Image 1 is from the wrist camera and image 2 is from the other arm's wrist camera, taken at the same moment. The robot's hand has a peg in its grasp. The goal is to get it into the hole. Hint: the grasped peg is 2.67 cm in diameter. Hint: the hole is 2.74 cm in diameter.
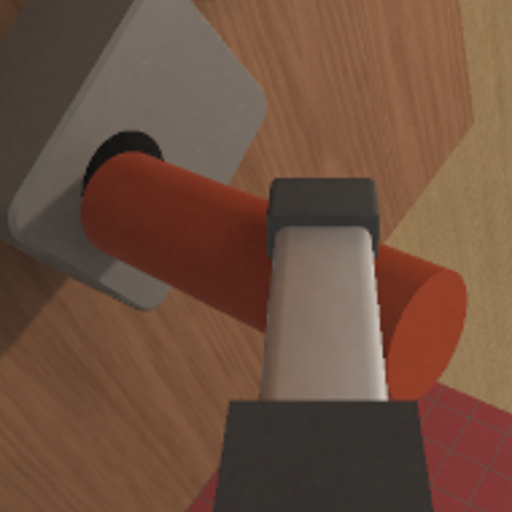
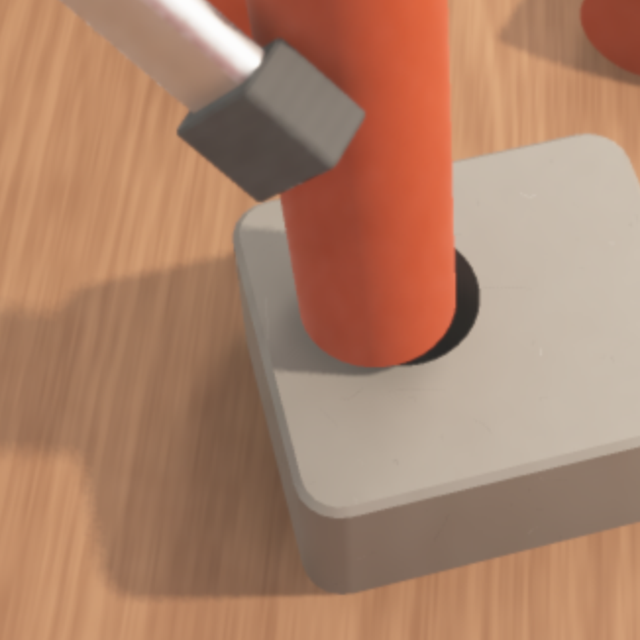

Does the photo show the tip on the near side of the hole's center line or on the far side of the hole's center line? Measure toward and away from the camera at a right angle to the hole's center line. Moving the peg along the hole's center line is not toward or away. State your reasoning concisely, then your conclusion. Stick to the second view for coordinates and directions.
The second view: tip at (377, 299), hole at (400, 295)
The first view: tip at (126, 203), hole at (125, 183)
Let g be the gap along the axis, d the offset away from the second view's camera, and s the offset to the right in the second view
s ≈ -4.0 mm
In the second view it looks -0.8 mm out along the axis: 0.5 g + 0.86 d + 0.01 s = -0.8
In the first view it looks 1.9 mm out along the axis: 0.71 g - 0.62 d + 0.34 s = 1.9
Solving: g = 2.5 mm, d = -2.4 mm
Answer: Near side
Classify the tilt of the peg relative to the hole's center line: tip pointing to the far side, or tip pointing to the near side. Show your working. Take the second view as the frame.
Tip at (377, 299)
50 mm back along its center line: (358, 110)
If it were straight, that would be at (377, 124)
The difference has a component of 14.0 px to the far side
At about 5.61 px/mm, that's 14.0 / 5.61 = 2.5 mm
Its rear end leans asin(2.5 / 50) = 3° that way, so its tip points to the near side
Answer: Near side
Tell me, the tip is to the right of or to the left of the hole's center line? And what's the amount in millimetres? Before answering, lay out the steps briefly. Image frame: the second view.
Tip at (377, 299), hole at (400, 295)
Gap along the axis ≈ 2.6 mm
Pushed straight in, it lands at (377, 307)
Its miss has a component of 23.4 px left
Scale that way ≈ 5.84 px/mm
Offset = 23.4 / 5.84 = 4.0 mm
Answer: 4.0 mm left
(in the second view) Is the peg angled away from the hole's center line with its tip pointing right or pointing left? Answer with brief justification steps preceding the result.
Tip at (377, 299)
50 mm back along its center line: (358, 110)
If it were straight, that would be at (377, 124)
The difference has a component of 19.6 px left
At about 6.96 px/mm, that's 19.6 / 6.96 = 2.8 mm
Its rear end leans asin(2.8 / 50) = 3° that way, so its tip points right
Answer: Right
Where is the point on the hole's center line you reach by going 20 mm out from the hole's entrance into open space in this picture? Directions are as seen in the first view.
(182, 205)
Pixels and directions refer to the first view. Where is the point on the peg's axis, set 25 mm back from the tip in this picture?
(193, 233)
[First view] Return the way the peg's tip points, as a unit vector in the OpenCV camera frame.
[-0.76, -0.31, 0.57]
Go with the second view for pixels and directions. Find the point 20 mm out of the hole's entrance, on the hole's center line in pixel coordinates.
(402, 233)
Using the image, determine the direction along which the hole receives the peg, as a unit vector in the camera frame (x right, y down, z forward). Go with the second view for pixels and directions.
[0.00, 0.53, 0.85]
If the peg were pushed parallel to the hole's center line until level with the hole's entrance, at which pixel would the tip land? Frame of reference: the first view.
(119, 201)
